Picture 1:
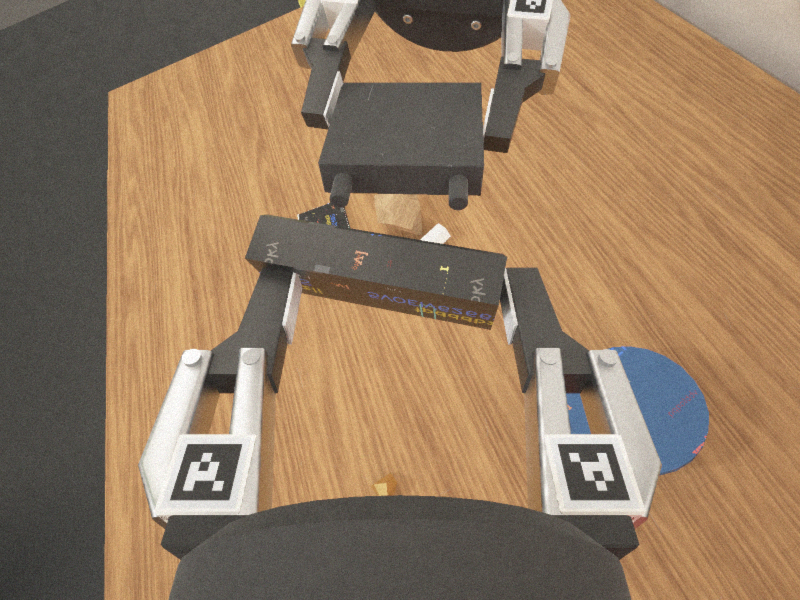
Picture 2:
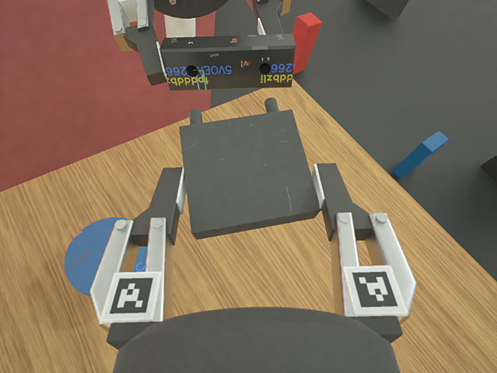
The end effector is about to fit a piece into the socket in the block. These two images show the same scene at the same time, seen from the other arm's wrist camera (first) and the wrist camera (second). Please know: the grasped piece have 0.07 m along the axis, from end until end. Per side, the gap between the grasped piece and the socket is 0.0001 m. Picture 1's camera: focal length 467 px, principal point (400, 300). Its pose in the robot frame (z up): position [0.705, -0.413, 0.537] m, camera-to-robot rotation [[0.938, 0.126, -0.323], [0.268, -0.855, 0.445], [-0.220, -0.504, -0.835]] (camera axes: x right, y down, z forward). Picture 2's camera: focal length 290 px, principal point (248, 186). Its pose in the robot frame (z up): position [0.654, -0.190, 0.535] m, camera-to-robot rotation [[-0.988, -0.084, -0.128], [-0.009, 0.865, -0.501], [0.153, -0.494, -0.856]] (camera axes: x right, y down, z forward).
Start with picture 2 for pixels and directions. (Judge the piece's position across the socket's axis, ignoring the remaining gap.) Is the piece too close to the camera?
No.

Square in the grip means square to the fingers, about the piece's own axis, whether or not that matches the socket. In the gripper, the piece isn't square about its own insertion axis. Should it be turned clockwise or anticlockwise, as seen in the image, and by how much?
anticlockwise, 2°

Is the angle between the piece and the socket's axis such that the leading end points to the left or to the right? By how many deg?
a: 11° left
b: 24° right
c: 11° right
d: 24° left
a

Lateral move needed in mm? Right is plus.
-3 mm

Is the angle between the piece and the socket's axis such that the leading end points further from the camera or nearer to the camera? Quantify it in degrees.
18° nearer
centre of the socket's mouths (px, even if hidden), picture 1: (385, 249)
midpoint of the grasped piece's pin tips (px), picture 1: (397, 202)
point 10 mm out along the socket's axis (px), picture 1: (392, 222)
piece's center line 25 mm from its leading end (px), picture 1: (403, 159)
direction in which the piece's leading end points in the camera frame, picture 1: [-0.08, 0.80, -0.60]
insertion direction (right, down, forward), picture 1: [-0.23, 0.93, -0.29]
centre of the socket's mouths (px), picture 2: (228, 70)
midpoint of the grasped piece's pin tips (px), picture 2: (232, 106)
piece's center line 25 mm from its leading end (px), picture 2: (240, 144)
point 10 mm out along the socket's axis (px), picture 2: (228, 79)
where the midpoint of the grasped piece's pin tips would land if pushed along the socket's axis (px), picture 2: (233, 84)
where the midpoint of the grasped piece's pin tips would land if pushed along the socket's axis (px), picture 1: (382, 259)

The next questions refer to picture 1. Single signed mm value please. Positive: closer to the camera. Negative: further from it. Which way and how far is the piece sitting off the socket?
-9

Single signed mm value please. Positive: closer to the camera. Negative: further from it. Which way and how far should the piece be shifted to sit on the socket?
9

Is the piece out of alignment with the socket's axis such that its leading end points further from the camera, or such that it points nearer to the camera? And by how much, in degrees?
20° nearer

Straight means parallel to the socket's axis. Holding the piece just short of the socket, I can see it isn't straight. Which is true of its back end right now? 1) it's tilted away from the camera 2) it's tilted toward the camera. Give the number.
1
